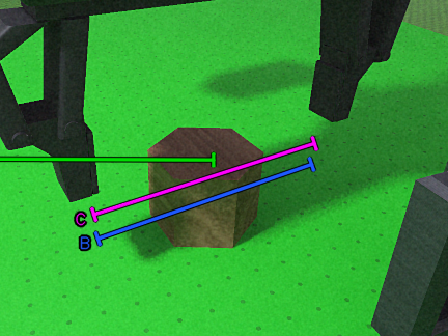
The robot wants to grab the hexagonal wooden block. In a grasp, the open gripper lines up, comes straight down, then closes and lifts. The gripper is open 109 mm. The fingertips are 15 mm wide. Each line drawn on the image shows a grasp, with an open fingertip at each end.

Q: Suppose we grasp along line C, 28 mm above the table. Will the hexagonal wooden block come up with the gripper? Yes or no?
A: Yes
